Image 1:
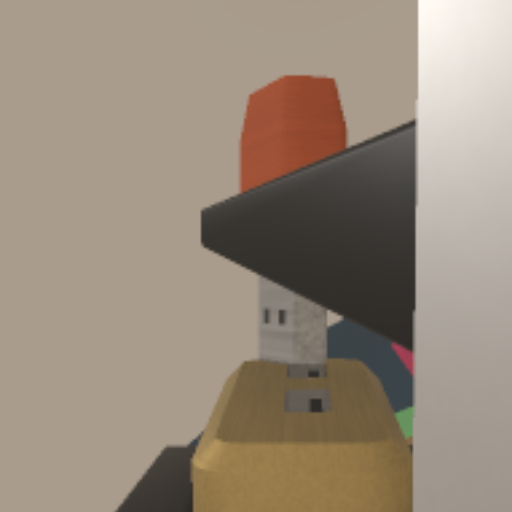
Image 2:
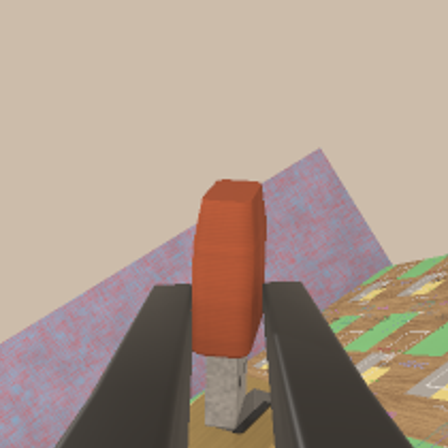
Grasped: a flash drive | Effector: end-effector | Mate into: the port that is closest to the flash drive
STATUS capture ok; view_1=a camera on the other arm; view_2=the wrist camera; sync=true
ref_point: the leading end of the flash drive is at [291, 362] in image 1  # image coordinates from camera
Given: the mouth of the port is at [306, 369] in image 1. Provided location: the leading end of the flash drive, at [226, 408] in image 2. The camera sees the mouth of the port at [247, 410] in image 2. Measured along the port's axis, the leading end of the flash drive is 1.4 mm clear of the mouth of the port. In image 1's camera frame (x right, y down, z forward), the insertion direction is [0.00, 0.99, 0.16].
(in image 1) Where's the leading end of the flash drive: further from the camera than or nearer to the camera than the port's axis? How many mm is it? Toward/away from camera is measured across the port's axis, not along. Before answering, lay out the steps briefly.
Image 1: tip at [291, 362], port at [306, 369]
Image 2: tip at [226, 408], port at [247, 410]
Let g be the gap along the axis, d the offset away from image 1's camera, and s the offset to the right in image 1
s ≈ -1.9 mm
In image 1 it looks 0.9 mm out along the axis: 0.99 g + 0.16 d = 0.9
In image 2 it looks -3.2 mm across the axis (right is positive): 0.5 d + 0.87 s = -3.2
Solving: g = 1.4 mm, d = -3.1 mm
So: Nearer, 3.1 mm
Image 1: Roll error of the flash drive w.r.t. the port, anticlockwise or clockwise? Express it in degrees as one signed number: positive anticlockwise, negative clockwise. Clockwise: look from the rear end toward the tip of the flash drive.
22
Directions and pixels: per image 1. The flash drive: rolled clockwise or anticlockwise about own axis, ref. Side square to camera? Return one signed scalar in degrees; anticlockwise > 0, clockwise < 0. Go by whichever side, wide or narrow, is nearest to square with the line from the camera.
22
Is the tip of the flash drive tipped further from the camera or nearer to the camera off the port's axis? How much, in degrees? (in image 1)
Nearer, 5°
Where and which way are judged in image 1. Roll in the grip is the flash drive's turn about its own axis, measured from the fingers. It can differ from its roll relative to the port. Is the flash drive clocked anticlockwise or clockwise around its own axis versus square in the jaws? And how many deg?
Clockwise, 9°
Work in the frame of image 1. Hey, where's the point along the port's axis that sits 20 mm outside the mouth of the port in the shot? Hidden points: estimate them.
[306, 210]
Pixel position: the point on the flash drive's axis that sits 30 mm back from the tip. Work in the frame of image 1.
[290, 116]
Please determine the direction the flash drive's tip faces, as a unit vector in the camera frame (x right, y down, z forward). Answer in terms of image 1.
[0.00, 1.00, 0.07]
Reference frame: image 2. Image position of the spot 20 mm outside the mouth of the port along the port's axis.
[245, 289]
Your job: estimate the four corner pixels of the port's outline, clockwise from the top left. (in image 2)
[211, 426], [253, 388], [280, 395], [240, 435]
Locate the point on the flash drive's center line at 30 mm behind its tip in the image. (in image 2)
[232, 213]
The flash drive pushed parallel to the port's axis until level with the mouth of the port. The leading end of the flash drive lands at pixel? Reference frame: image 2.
[226, 416]
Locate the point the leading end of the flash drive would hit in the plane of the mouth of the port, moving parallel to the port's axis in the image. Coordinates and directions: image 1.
[291, 373]
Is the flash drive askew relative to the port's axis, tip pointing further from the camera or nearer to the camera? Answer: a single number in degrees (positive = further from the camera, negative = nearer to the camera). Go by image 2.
-4
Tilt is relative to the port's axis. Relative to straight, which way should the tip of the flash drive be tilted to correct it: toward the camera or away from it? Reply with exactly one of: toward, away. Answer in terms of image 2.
away
